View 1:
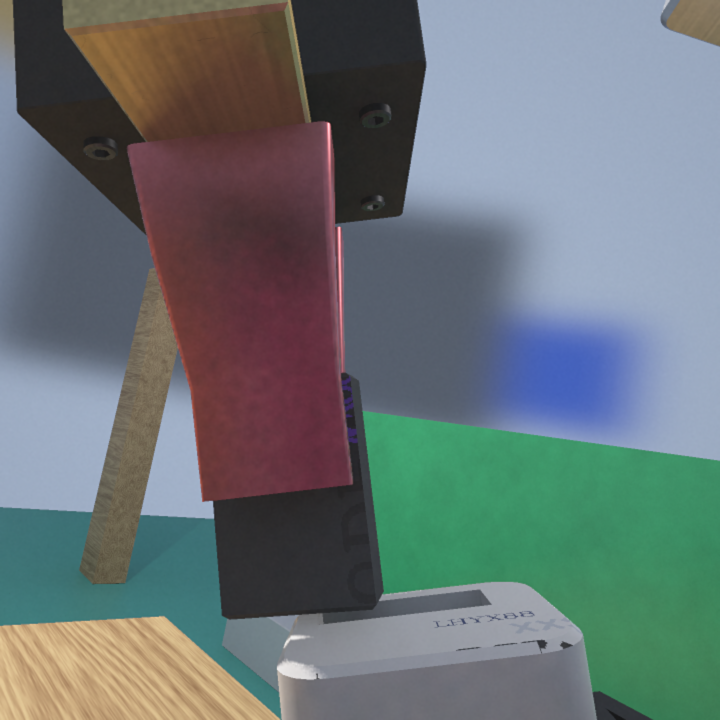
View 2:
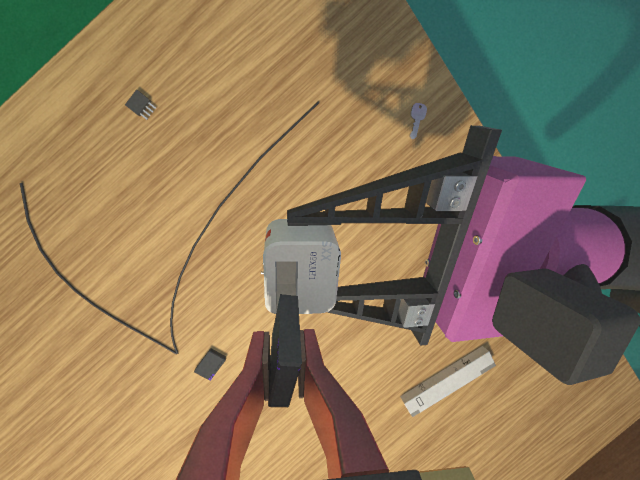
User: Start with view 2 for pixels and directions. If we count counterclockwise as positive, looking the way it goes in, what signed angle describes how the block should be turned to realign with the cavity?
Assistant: 10°
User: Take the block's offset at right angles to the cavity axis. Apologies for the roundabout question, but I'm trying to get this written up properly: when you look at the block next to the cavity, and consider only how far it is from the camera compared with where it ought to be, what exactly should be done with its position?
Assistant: Move it closer to the camera
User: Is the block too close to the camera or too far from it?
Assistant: Too far
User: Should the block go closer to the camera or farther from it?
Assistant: Closer
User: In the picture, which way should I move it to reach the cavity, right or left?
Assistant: right
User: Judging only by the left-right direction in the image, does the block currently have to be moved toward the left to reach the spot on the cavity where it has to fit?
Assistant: No
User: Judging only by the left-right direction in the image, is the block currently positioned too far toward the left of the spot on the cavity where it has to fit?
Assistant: Yes
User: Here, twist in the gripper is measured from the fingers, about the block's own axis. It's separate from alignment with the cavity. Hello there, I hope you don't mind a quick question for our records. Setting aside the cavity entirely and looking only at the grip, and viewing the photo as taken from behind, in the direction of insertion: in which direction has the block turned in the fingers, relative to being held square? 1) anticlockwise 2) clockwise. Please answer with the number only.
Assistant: 2
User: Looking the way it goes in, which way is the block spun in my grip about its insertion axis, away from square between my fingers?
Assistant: Clockwise
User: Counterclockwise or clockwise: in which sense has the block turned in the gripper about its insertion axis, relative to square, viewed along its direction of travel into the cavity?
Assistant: Clockwise
